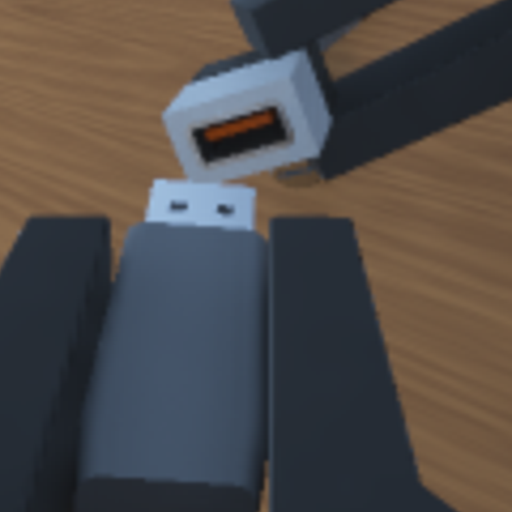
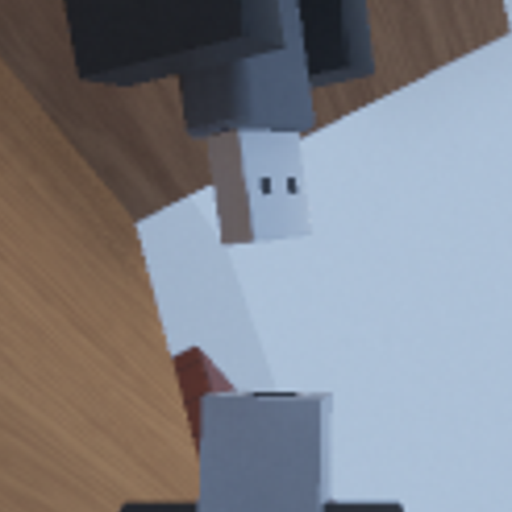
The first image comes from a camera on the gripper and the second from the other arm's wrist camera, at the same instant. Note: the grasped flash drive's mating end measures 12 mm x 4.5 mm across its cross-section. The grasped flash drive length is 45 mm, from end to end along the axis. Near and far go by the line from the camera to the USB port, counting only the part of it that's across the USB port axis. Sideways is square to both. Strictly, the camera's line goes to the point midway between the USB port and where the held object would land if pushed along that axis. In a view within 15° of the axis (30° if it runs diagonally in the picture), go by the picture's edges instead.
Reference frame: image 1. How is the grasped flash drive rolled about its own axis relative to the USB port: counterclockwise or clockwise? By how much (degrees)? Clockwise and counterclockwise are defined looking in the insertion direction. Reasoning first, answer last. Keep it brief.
Across its tip, its midline runs from [153, 194] to [253, 202]
Matched to the USB port, that would run from [157, 214] to [250, 182]
So it's rolled about 27° clockwise
=> clockwise, 27 degrees

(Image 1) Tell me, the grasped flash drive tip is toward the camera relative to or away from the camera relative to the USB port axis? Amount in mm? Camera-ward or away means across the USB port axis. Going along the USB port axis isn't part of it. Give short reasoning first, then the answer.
Image 1: tip at [203, 198], USB port at [239, 135]
Image 2: tip at [269, 240], USB port at [273, 394]
Let g be the gap along the axis, d the offset away from image 1's camera, and s the offset to the right in image 1
s ≈ 0.1 mm
In image 1 it looks 8.6 mm out along the axis: 0.43 g + 0.9 d = 8.6
In image 2 it looks 16.9 mm out along the axis: 1.0 g + 0.03 d - 0.02 s = 16.9
Solving: g = 16.9 mm, d = 1.5 mm
=> away, 1.5 mm

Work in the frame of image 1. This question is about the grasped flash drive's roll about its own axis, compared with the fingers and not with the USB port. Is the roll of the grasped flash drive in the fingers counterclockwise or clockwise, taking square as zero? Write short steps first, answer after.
Across its tip, its midline runs from [153, 194] to [253, 202]
Square in the fingers, that would run from [153, 198] to [253, 199]
So it's rolled about 5° clockwise
=> clockwise

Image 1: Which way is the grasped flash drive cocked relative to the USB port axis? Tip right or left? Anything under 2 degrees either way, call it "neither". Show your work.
Tip at [203, 198]
30 mm back along its center line: [181, 377]
If it were straight, that would be at [118, 347]
The difference has a component of 71.0 px right
At about 11.26 px/mm, that's 71.0 / 11.26 = 6.3 mm
Its back end leans asin(6.3 / 30) = 12° that way, so its tip points left
=> left
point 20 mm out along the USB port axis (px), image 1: [202, 199]
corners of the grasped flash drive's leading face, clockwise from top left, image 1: [154, 178], [255, 186], [252, 219], [152, 211]
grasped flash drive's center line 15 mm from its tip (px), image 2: [249, 105]
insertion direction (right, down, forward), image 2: [-0.02, 1.00, -0.09]
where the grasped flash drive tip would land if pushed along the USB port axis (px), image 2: [264, 393]
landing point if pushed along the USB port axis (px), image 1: [234, 144]
